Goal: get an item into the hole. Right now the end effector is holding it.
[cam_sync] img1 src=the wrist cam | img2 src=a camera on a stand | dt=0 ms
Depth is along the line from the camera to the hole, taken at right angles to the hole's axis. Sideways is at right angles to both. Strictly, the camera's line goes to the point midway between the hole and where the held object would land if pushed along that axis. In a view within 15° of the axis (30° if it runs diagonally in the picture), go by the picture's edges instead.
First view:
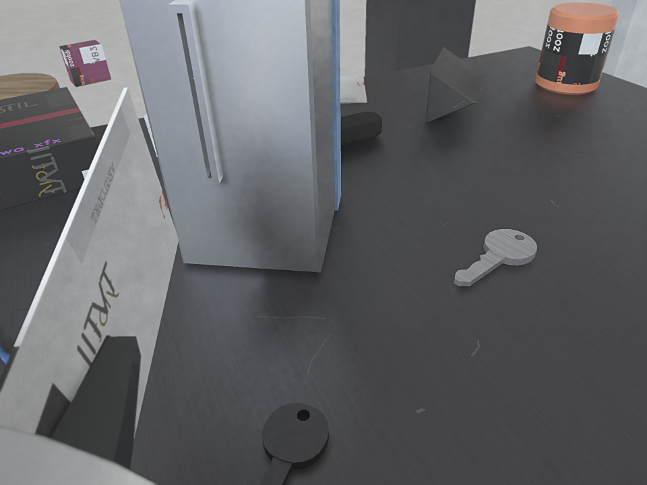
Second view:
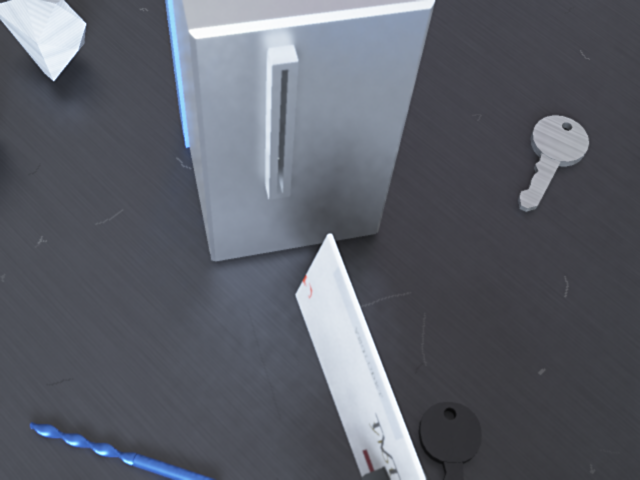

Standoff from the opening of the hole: 36.3 mm
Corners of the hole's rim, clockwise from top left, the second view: [281, 72], [288, 71], [282, 192], [276, 192]
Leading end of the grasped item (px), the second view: [311, 267]
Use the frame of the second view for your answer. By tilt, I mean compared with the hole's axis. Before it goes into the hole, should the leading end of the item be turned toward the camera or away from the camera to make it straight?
away
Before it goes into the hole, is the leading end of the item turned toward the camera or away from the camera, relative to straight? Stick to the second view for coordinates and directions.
toward
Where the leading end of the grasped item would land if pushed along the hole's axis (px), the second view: [281, 150]
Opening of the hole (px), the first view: [196, 103]
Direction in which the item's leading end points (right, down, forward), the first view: [-0.02, -0.76, 0.65]
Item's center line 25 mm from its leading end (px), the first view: [135, 243]
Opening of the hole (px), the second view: [282, 138]
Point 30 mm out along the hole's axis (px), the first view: [159, 145]
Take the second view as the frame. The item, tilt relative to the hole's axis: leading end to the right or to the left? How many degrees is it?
6.0 degrees left
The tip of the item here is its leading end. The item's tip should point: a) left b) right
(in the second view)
b
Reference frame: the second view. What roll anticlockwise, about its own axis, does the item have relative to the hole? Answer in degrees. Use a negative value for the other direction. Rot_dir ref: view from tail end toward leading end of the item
-1.9
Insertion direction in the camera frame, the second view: [-0.23, -0.86, 0.47]
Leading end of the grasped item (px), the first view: [155, 174]
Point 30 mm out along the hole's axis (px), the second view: [306, 234]
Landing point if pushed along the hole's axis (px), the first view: [199, 120]
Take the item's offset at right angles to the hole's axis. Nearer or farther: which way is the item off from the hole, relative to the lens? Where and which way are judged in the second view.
Farther
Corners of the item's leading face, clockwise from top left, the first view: [125, 92], [129, 92], [177, 236], [175, 236]
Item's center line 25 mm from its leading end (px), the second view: [346, 361]
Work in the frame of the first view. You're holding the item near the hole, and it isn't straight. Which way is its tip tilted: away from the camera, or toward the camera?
toward
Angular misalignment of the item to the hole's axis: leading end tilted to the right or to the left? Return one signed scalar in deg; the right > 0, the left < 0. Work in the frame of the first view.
-14.8
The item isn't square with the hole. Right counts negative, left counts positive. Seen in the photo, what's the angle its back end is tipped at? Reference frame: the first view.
-14.8°
